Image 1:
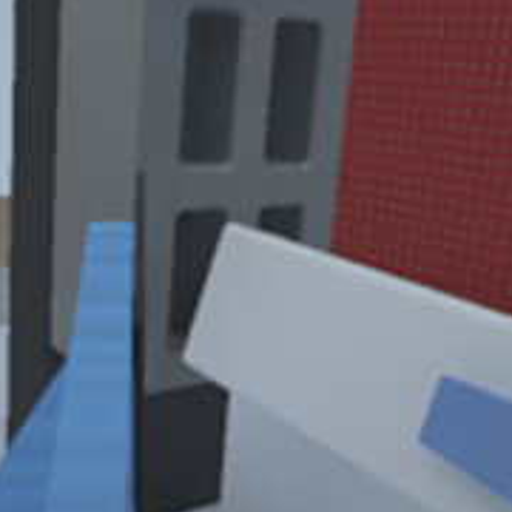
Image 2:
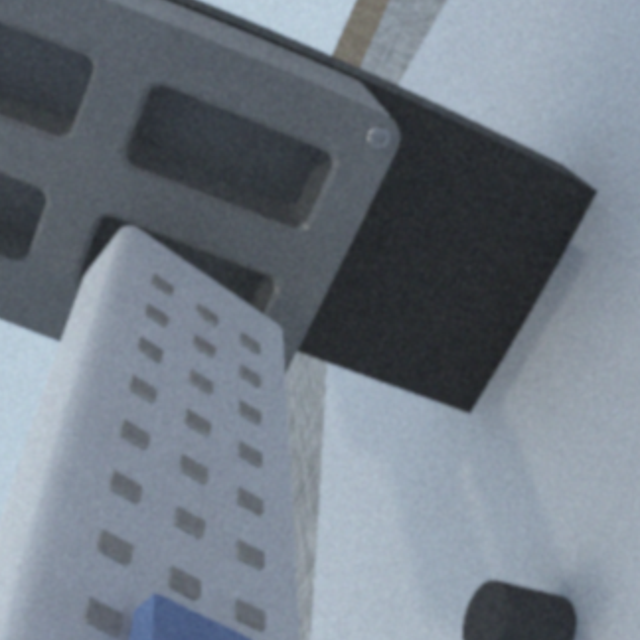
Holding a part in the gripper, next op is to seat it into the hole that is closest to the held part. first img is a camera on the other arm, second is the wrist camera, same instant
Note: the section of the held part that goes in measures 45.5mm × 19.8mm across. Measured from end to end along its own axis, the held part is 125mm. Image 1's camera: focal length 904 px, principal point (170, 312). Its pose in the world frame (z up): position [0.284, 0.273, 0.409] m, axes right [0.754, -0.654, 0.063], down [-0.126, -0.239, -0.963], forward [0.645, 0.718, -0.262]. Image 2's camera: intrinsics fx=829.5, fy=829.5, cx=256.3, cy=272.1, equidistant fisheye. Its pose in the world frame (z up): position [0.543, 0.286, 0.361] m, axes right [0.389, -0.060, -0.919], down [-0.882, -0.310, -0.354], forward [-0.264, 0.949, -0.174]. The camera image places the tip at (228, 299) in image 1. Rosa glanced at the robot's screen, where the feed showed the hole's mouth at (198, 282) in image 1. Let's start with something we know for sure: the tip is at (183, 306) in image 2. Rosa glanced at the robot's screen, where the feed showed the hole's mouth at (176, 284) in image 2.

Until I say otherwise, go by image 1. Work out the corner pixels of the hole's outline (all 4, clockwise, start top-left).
(177, 211), (229, 209), (217, 346), (168, 354)
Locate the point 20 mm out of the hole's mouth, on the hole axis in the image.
(238, 296)
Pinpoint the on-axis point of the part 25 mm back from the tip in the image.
(276, 321)
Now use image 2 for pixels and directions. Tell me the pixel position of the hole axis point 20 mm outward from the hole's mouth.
(170, 320)
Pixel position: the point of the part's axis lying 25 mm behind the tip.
(175, 368)
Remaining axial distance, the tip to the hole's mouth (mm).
13.7 mm
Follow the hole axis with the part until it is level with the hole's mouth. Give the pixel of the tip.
(187, 283)
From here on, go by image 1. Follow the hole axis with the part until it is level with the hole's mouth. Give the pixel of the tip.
(201, 288)
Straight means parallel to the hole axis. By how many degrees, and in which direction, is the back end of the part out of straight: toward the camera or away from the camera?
5°, toward the camera
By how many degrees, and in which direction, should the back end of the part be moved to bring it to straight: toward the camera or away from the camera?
5°, away from the camera
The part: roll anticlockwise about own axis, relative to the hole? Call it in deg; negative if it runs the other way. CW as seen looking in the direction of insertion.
-15
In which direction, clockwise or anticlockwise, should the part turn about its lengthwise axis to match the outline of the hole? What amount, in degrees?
15 deg anticlockwise
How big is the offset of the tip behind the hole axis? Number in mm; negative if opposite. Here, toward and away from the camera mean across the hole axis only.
2.1
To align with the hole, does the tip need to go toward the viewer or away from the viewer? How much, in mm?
2.1 mm toward
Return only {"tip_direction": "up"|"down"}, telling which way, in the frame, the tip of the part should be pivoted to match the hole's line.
{"tip_direction": "down"}
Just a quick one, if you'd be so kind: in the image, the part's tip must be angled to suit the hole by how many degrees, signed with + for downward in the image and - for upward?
+3°
